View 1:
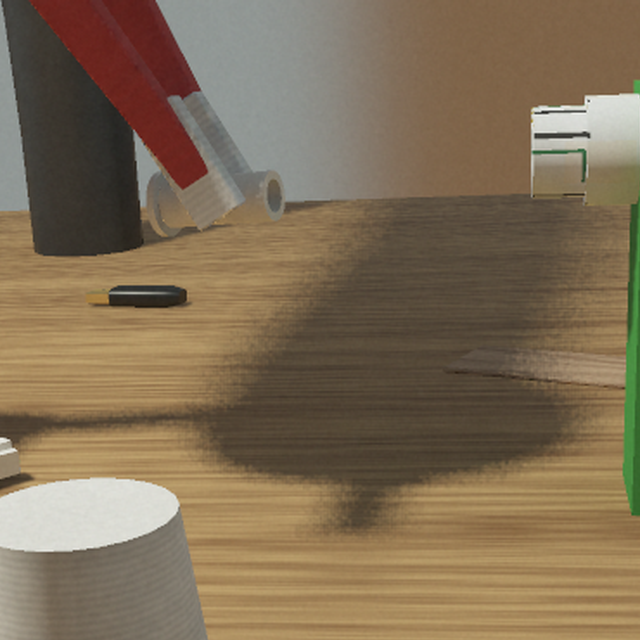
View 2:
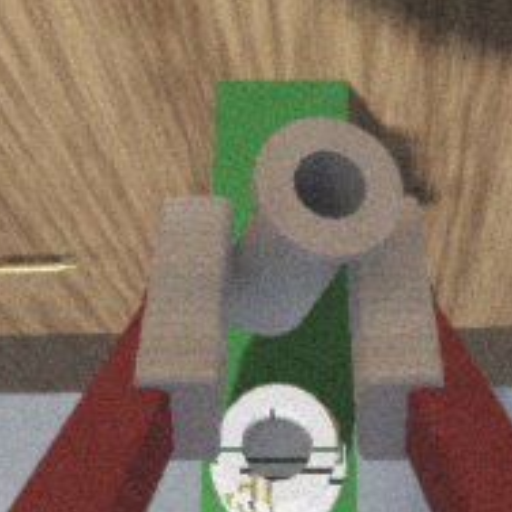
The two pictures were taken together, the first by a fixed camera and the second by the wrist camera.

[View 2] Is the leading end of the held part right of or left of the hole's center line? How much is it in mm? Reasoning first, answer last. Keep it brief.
Tip at x=265, y=290, hole at x=277, y=443
Gap along the axis ≈ 62.1 mm
Pushed straight in, it lands at x=272, y=395
Its miss has a component of 4.9 px left
Scale that way ≈ 5.65 px/mm
Offset = 4.9 / 5.65 = 0.9 mm
Answer: Left, 0.9 mm

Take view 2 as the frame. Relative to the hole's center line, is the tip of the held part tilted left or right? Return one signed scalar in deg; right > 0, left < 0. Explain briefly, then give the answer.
Tip at x=265, y=290
30 mm back along its center line: x=325, y=191
If it were straight, that would be at x=259, y=206
The difference has a component of 66.5 px right
At about 9.16 px/mm, that's 66.5 / 9.16 = 7.3 mm
Its tail end leans asin(7.3 / 30) = 14° that way, so its tip points left
Answer: -14

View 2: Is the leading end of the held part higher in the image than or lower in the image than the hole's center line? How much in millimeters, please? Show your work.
Tip at x=265, y=290, hole at x=277, y=443
Gap along the axis ≈ 62.1 mm
Pushed straight in, it lands at x=272, y=395
Its miss has a component of 47.6 px up in the image
Scale that way ≈ 5.78 px/mm
Offset = 47.6 / 5.78 = 8.2 mm
Answer: Higher, 8.2 mm

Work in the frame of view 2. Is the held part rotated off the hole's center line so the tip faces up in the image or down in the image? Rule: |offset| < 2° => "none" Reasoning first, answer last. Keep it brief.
Tip at x=265, y=290
30 mm back along its center line: x=325, y=191
If it were straight, that would be at x=259, y=206
The difference has a component of 17.9 px up in the image
At about 8.51 px/mm, that's 17.9 / 8.51 = 2.1 mm
Its tail end leans asin(2.1 / 30) = 4° that way, so its tip points down in the image
Answer: Down
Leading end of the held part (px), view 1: x=274, y=195
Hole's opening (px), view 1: x=531, y=153
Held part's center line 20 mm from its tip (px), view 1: x=203, y=201
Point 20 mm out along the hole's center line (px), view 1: x=446, y=155
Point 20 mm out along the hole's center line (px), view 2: x=275, y=420
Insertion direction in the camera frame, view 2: [0.00, 0.48, 0.88]
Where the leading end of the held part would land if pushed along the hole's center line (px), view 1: x=531, y=188
